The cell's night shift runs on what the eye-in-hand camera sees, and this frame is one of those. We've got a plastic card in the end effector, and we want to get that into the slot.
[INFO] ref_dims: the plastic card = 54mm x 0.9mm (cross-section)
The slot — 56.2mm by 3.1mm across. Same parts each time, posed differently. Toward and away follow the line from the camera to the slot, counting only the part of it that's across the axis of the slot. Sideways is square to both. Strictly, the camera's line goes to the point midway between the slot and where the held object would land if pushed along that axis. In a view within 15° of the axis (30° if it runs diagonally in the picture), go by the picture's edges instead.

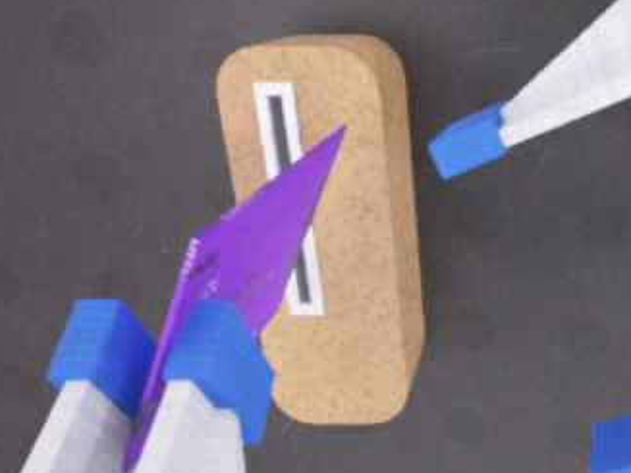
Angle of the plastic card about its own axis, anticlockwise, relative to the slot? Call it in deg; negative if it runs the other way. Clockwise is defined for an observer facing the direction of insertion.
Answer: -26
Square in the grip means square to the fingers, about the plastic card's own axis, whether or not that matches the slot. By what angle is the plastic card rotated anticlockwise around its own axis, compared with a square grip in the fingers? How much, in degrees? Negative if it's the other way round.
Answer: -26
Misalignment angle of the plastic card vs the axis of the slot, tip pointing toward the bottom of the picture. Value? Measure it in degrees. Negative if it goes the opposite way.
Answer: 0
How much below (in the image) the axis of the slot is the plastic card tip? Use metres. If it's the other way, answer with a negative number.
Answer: 0.0012
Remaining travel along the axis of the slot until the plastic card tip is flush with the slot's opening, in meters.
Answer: 0.0093 m

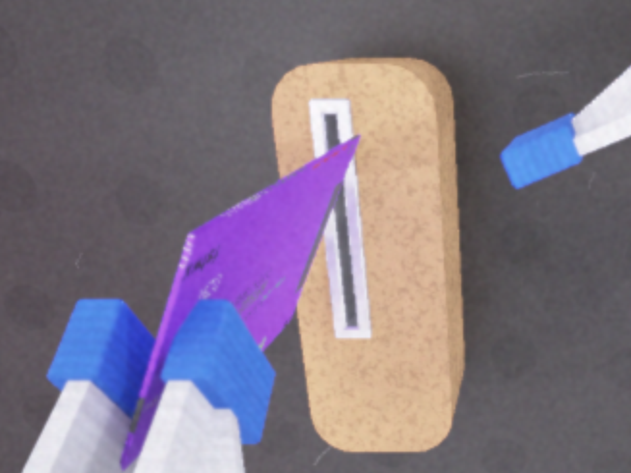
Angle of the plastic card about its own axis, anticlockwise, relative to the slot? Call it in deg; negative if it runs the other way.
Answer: -26
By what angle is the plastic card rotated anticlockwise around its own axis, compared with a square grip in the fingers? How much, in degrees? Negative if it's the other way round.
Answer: -26
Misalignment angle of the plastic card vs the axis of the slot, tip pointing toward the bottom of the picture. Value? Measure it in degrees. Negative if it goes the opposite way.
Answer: -2
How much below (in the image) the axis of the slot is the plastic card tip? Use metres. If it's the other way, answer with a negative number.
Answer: 0.0004
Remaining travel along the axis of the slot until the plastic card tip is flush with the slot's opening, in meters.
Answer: 0.0039 m

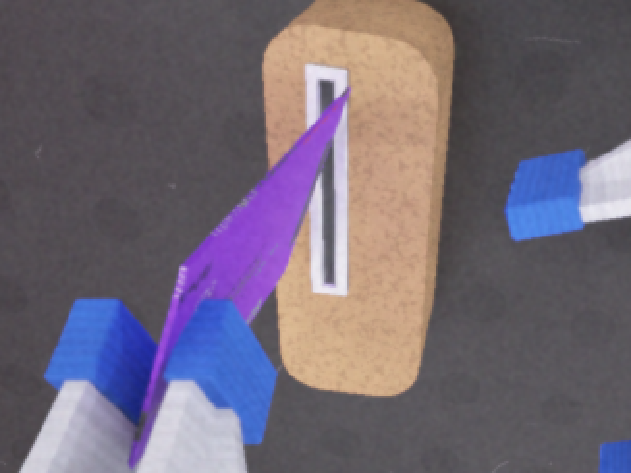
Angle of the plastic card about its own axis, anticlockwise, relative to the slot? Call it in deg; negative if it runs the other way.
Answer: -18
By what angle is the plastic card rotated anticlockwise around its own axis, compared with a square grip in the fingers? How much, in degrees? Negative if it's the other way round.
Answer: -27
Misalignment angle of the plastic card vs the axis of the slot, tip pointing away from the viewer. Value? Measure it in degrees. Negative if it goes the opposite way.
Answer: 1
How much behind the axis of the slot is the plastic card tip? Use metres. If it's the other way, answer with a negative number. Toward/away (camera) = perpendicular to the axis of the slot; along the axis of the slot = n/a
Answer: -0.0019
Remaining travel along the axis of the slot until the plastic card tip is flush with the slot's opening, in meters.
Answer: 0.0034 m

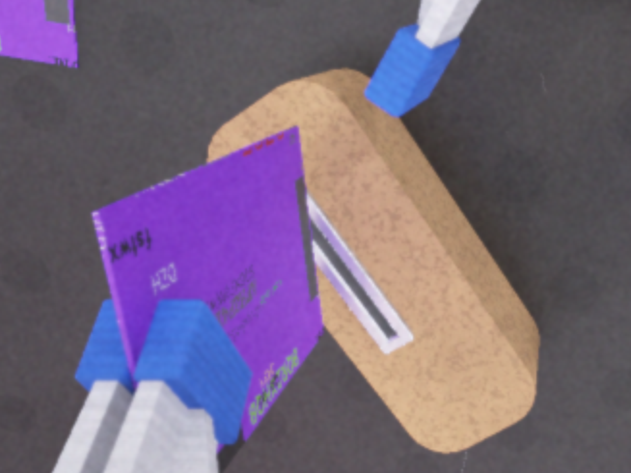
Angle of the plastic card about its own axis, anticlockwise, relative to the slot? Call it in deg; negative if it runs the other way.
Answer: -32
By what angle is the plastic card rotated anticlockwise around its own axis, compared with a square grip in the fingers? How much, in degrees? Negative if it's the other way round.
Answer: 0
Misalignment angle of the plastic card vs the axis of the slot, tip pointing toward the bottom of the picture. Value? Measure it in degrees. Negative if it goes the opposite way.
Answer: 1
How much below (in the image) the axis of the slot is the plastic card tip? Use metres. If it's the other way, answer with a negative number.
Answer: -0.0059
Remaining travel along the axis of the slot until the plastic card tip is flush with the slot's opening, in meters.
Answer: 0.0026 m
